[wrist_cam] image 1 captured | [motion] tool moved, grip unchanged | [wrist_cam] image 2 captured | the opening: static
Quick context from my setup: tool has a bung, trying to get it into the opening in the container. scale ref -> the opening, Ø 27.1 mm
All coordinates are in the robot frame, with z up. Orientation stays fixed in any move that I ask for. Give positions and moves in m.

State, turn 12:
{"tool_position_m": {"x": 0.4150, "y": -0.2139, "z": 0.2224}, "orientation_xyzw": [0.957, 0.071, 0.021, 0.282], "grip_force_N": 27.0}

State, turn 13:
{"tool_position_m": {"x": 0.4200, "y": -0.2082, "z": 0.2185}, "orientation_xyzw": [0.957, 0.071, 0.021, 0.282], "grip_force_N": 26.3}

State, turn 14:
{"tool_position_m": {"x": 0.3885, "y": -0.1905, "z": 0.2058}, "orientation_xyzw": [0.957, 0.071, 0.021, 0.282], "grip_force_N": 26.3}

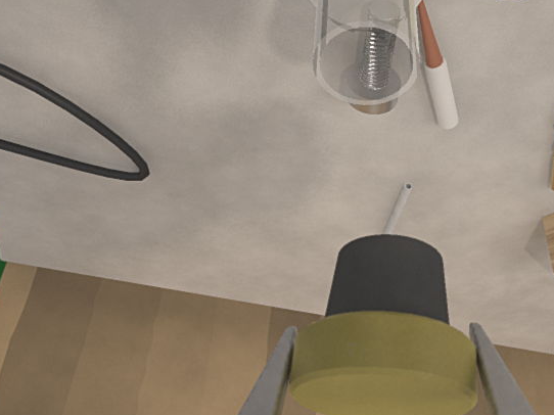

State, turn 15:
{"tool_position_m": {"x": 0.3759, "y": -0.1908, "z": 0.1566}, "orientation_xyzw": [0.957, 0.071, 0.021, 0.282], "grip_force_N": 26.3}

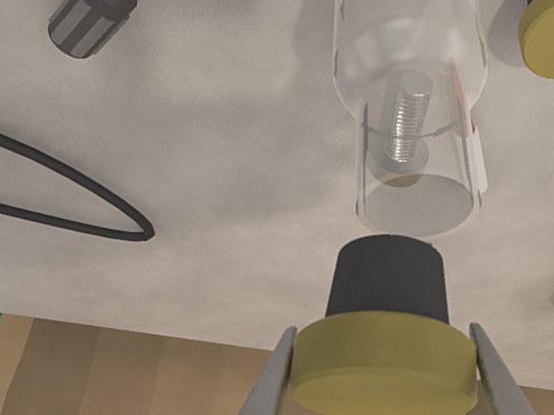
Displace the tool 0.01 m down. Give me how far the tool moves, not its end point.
{"x": 0.0000, "y": 0.0000, "z": -0.0100}

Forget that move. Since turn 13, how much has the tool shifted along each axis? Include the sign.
{"x": -0.0441, "y": 0.0174, "z": -0.0619}
